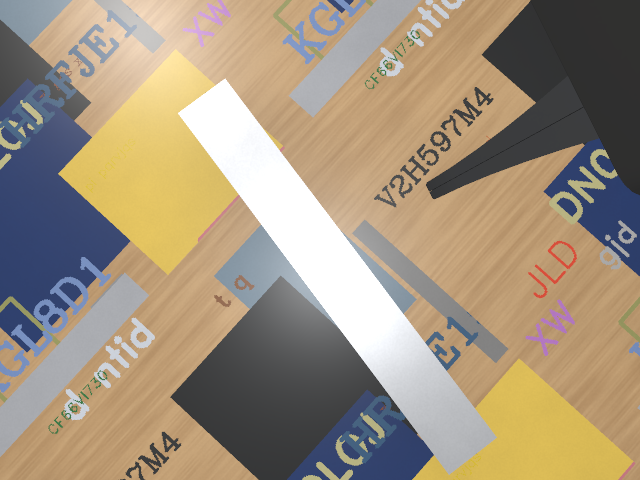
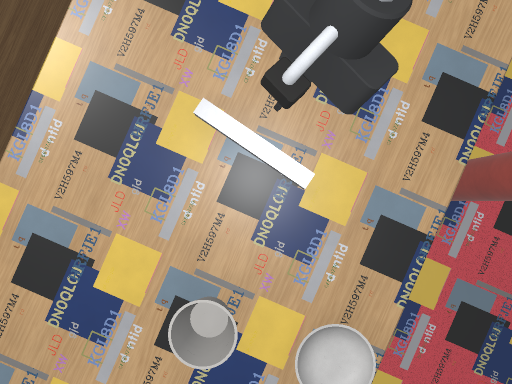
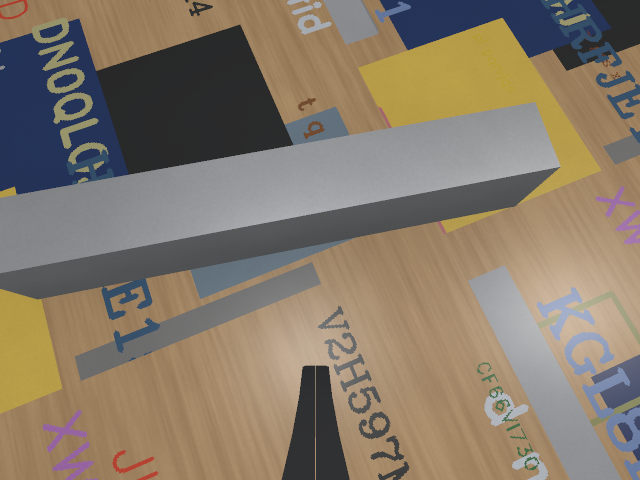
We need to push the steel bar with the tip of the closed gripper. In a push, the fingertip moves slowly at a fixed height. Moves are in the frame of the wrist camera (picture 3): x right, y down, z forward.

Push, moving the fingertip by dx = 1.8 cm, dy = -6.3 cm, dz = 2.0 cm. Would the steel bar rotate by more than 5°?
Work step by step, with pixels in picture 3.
The push goes from (315, 372) to (372, 160).
In picture 3, it goes mostly up.
The center of mass is at (275, 205).
The push's line passes right of the center of mass.
Pushing up, right of the center of mass, turns it counterclockwise.
Answer: Yes.

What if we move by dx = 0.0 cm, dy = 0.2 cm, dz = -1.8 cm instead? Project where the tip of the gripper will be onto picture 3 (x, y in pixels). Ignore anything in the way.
(314, 400)
